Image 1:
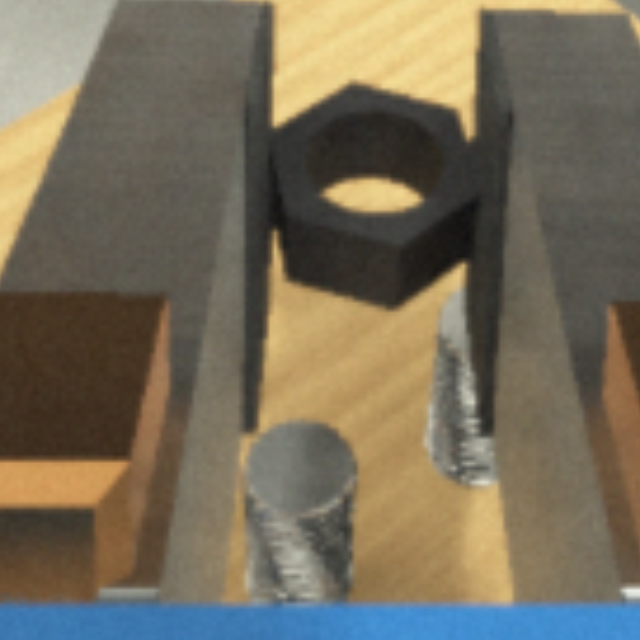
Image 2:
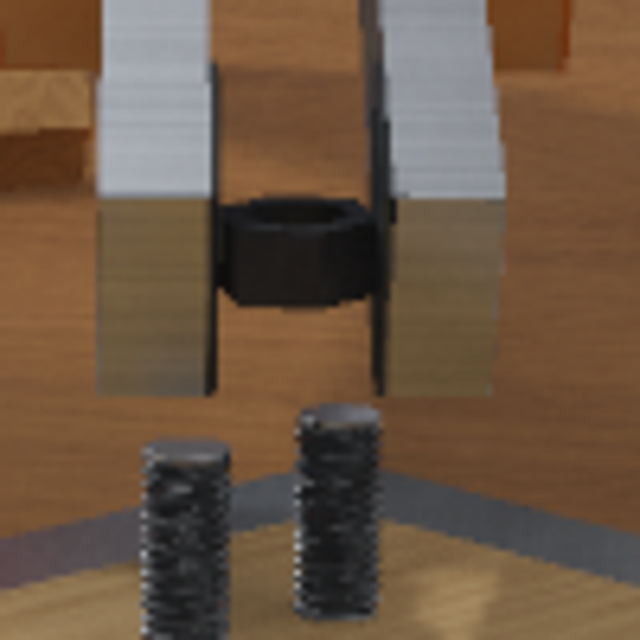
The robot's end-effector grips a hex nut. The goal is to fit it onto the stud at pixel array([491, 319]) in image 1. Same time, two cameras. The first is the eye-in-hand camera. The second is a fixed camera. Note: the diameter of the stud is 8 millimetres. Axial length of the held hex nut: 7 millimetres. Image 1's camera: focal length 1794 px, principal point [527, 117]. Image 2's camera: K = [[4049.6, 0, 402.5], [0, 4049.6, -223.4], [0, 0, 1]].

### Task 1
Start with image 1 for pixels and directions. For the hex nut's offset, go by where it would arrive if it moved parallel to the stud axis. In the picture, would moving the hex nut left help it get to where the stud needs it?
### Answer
No
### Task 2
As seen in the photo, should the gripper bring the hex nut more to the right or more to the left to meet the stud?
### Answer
It should bring it more to the right.
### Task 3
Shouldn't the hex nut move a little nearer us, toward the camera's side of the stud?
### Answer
No
